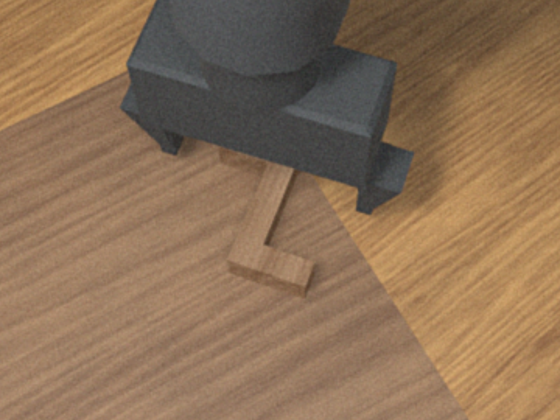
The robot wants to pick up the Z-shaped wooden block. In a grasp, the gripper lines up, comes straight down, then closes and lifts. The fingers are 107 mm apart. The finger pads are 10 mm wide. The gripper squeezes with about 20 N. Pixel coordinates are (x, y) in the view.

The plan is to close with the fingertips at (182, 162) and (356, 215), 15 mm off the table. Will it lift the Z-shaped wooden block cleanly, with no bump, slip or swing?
Yes
